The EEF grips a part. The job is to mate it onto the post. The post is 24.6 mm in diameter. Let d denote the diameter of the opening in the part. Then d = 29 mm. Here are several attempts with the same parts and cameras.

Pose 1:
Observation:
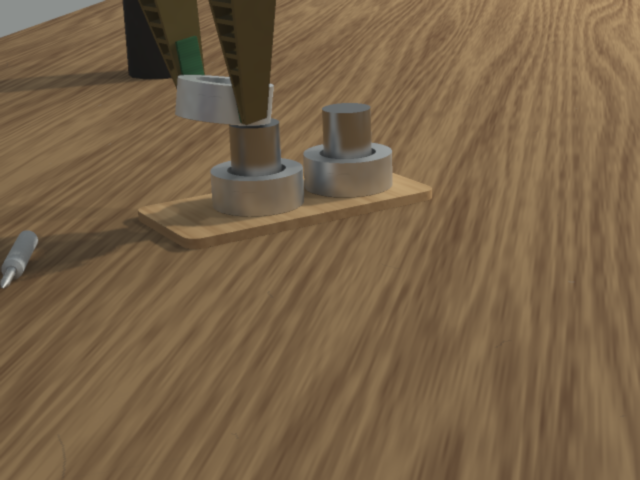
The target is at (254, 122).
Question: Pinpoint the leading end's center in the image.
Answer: (222, 118)
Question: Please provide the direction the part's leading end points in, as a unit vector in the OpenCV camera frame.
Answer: [-0.10, 0.97, 0.21]

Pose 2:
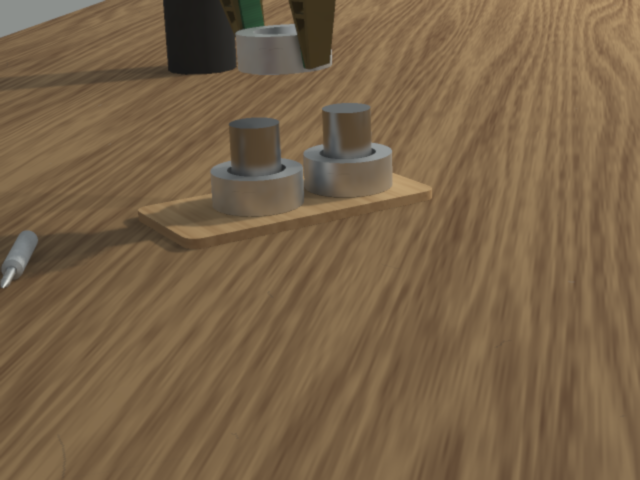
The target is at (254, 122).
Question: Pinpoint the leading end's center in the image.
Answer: (285, 67)
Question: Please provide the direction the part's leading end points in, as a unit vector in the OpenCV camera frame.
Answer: [0.06, 0.96, 0.29]

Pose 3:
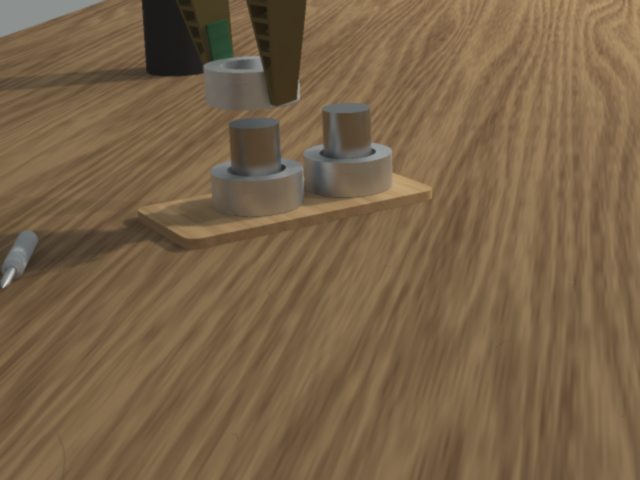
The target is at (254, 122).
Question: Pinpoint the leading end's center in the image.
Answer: (252, 100)
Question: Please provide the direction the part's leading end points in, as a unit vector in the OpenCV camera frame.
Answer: [0.04, 0.95, 0.31]

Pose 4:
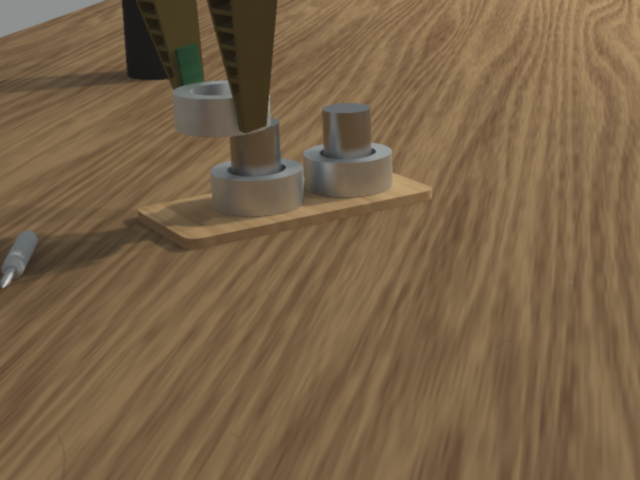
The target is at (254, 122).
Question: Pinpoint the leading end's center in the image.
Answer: (223, 126)
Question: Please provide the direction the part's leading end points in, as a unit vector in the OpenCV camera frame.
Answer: [0.04, 0.95, 0.31]
